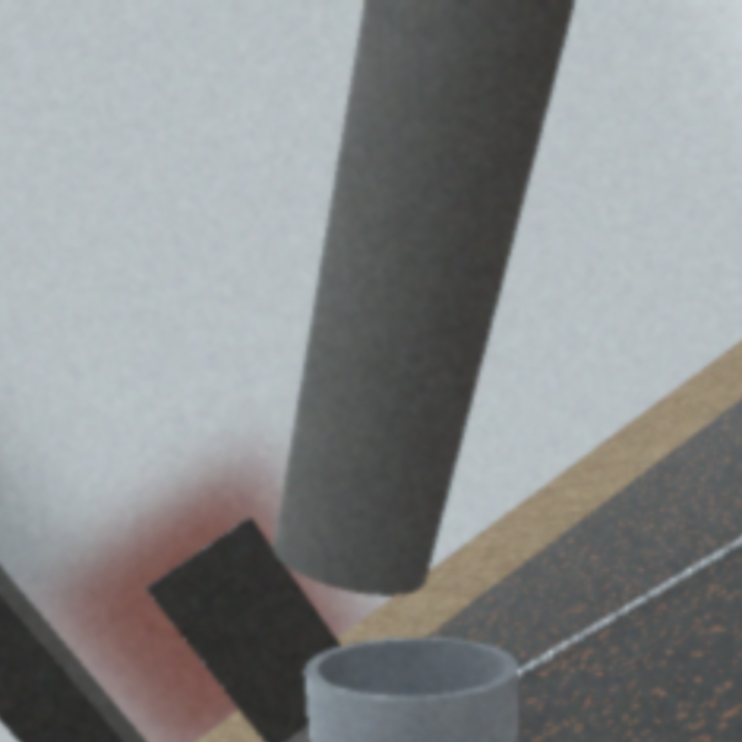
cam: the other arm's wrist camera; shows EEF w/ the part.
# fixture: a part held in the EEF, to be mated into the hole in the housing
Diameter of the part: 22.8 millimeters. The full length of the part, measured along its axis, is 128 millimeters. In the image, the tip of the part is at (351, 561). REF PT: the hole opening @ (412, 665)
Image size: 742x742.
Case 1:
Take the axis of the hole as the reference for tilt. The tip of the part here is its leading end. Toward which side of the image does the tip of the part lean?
Left
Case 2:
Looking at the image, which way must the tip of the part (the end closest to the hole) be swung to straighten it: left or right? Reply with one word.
right
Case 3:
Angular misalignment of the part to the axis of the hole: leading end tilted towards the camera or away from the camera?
away
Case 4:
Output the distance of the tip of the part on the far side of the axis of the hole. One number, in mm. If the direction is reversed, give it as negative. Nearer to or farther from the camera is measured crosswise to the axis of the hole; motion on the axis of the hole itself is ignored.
+8.3
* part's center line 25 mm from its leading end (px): (388, 388)
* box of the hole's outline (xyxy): [317, 640, 506, 695]
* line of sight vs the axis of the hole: 72.9 degrees
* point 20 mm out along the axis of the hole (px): (408, 525)
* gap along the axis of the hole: 13.7 mm
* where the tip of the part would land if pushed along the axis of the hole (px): (355, 651)
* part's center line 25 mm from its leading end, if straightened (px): (342, 378)
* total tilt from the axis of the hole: 17.5 degrees
